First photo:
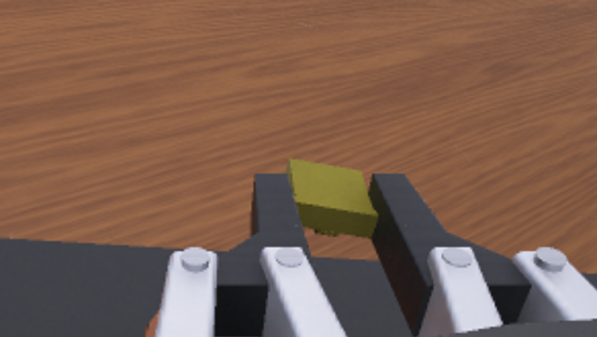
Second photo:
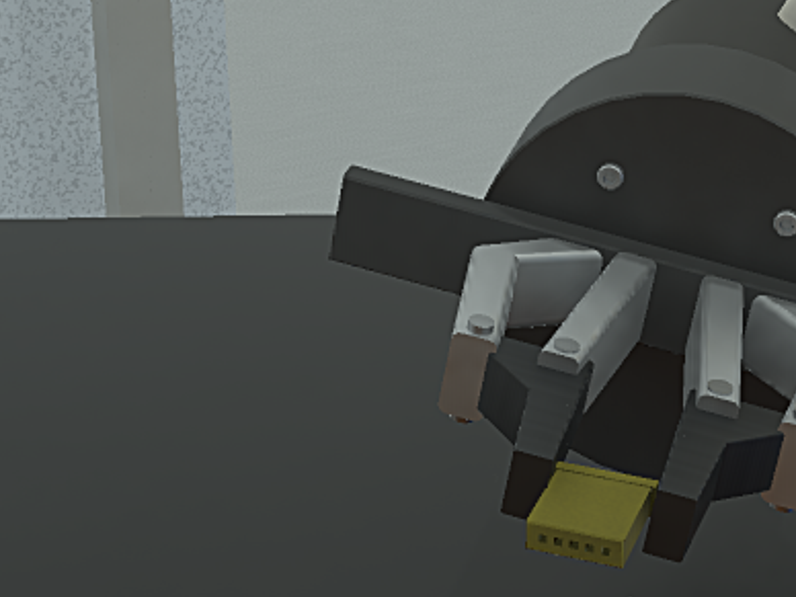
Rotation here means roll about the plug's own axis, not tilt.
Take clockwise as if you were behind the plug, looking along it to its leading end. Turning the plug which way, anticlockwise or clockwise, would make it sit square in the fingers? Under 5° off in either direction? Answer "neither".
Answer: Anticlockwise

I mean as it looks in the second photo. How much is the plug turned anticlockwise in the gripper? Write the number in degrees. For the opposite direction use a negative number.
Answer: 8

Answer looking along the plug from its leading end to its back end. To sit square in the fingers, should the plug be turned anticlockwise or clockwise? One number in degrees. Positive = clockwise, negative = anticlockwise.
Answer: 8

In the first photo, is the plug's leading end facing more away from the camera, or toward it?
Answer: Away
